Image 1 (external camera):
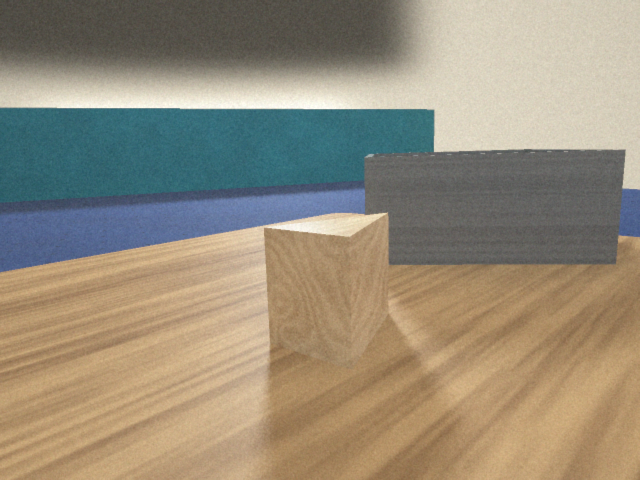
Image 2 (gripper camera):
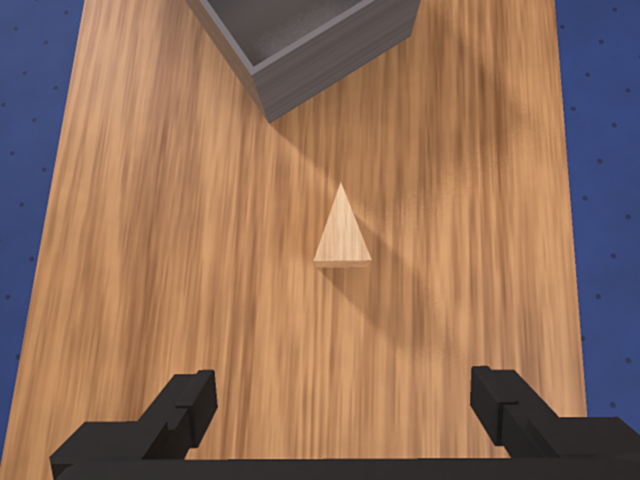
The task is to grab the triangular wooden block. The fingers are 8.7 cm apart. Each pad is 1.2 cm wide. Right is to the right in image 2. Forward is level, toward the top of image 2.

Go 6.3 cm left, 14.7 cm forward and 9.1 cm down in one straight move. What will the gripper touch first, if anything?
Nothing
